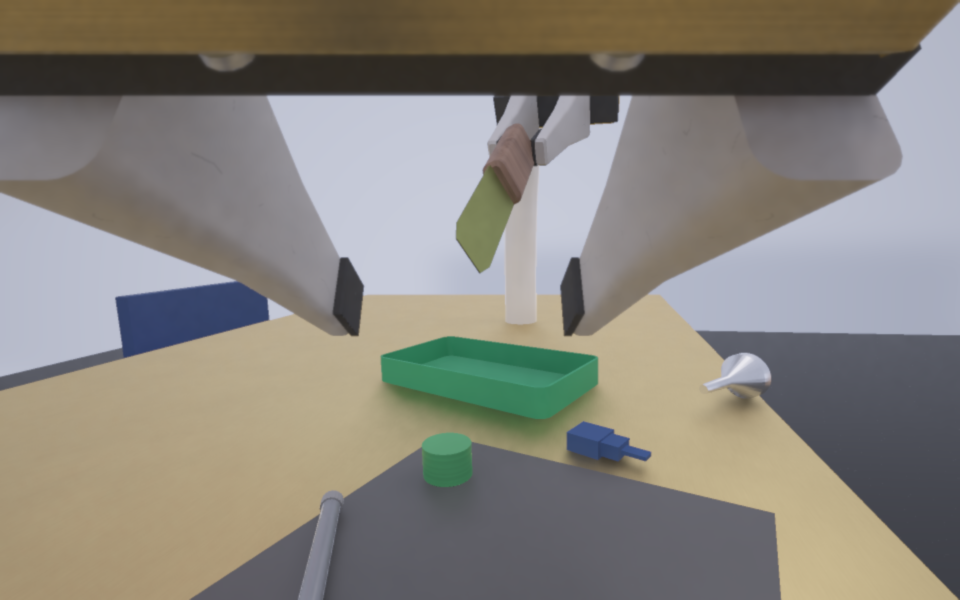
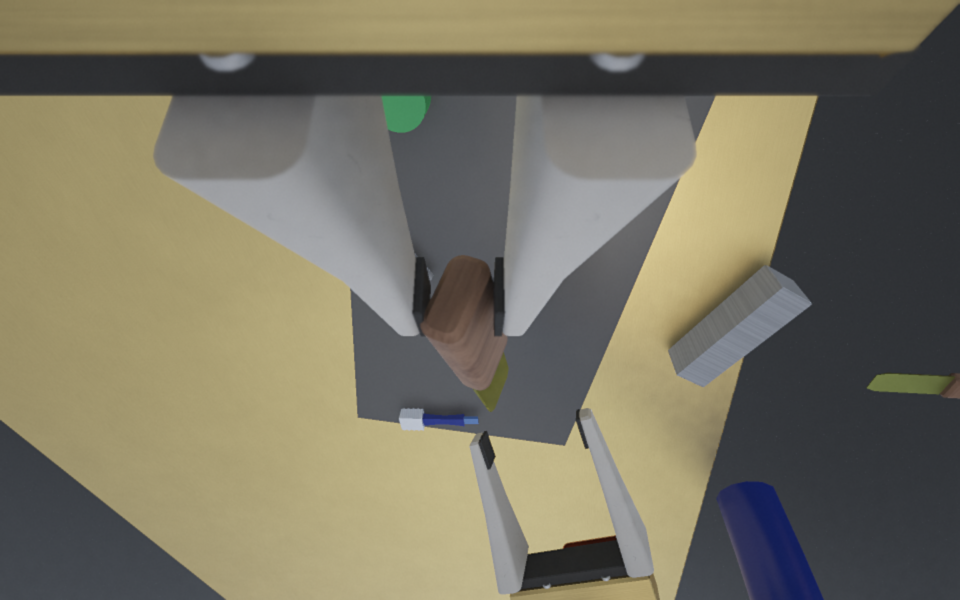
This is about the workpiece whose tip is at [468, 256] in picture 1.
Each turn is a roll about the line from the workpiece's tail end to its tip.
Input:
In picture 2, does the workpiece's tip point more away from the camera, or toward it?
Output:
away
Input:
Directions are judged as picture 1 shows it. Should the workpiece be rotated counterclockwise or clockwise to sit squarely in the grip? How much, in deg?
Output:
clockwise, 23°
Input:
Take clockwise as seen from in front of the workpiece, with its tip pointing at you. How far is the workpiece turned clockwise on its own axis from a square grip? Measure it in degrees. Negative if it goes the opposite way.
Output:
-23
